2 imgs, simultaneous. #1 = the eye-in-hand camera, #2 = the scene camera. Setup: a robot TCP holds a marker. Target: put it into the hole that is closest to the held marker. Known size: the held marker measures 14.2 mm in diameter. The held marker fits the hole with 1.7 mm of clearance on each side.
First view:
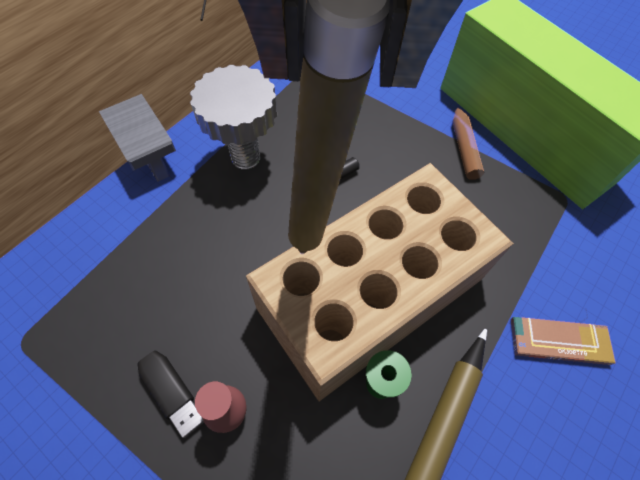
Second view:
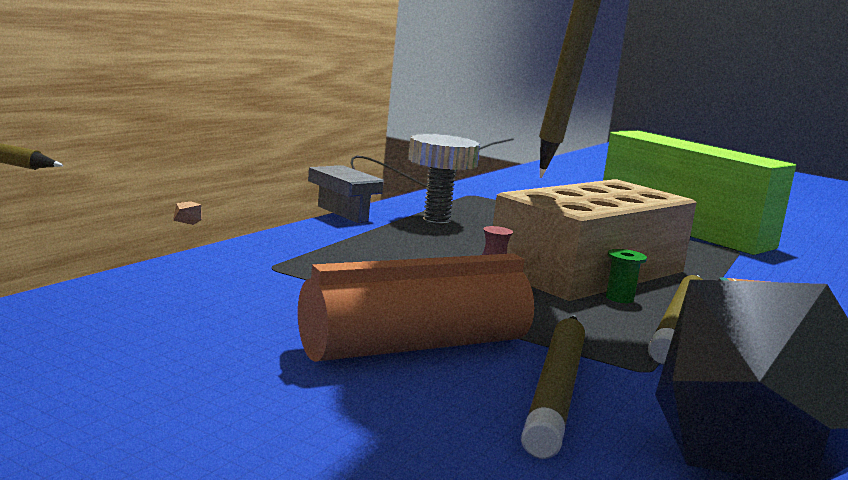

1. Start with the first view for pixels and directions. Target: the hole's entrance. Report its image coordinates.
(301,277)
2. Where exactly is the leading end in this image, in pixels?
(302,253)
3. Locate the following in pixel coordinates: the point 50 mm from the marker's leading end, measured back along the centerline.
(310,208)
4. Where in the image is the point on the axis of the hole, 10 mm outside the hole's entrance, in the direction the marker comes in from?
(300,268)
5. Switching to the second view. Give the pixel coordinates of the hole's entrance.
(541,195)
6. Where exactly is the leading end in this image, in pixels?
(540,177)
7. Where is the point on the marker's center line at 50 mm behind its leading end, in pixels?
(562,95)
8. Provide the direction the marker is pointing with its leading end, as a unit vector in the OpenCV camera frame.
[-0.20, 0.90, 0.39]
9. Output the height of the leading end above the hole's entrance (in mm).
9 mm
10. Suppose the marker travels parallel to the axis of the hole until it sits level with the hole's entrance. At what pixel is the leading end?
(538,192)
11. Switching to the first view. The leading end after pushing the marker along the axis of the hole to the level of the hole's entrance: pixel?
(302,261)
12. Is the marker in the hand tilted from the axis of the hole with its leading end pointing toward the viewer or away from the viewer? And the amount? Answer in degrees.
Away, 8°
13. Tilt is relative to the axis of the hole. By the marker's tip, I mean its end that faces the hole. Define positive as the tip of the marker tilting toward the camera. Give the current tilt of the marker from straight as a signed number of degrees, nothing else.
-8
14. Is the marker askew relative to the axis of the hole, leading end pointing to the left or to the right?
Left
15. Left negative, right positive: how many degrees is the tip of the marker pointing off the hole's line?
-4°
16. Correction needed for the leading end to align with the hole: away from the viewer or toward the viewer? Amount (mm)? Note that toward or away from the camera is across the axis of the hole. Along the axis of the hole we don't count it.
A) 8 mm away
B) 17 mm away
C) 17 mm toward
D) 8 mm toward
D
